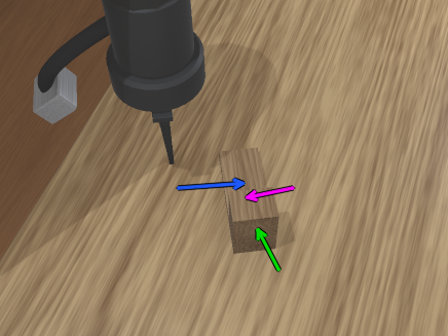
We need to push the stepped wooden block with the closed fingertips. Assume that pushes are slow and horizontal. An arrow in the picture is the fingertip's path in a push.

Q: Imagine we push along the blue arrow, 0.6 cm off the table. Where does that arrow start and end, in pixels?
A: From (178, 188) to (242, 183)

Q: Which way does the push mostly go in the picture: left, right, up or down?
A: right

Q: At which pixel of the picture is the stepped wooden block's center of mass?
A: (249, 209)

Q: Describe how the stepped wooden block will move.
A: It slides, and turns clockwise by about 20° (seen from above).
